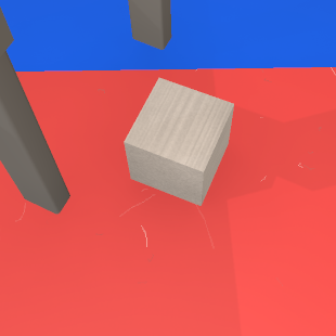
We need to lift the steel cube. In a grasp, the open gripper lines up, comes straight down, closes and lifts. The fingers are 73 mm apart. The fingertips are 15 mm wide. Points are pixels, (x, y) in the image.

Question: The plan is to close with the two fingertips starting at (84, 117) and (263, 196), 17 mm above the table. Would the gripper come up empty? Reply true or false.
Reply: false
